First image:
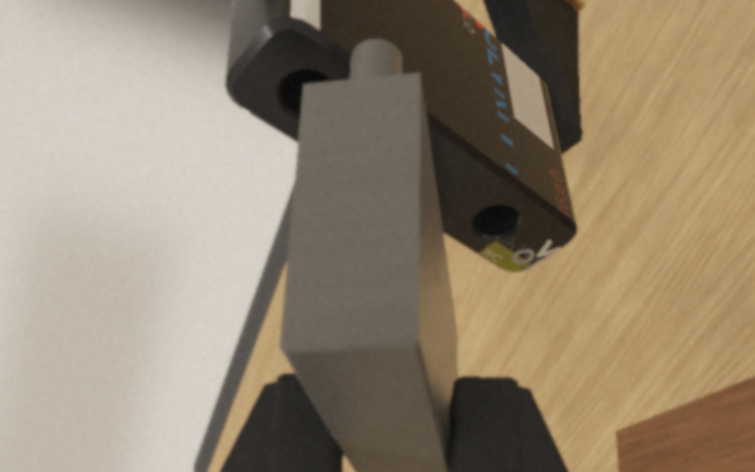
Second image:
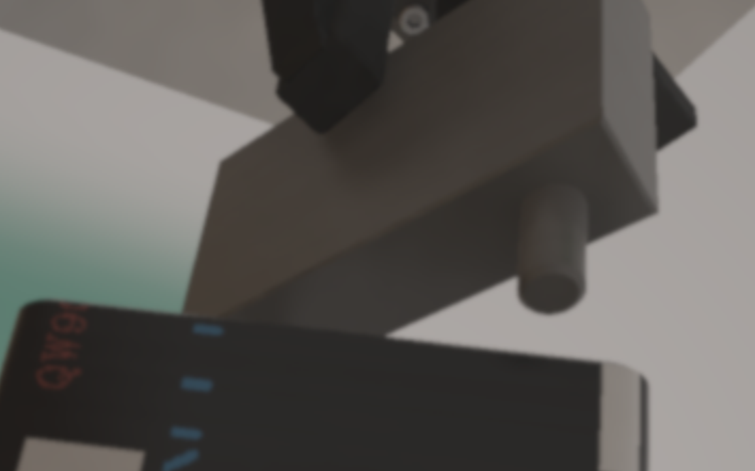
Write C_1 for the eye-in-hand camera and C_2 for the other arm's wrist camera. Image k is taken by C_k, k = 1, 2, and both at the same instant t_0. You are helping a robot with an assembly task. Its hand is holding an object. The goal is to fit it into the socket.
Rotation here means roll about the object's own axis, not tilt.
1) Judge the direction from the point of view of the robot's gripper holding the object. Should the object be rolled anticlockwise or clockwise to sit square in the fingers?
Clockwise
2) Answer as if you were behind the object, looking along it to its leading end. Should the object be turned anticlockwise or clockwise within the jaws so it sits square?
Clockwise
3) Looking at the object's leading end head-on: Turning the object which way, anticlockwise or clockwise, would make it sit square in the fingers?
Anticlockwise
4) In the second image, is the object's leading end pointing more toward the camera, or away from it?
Toward
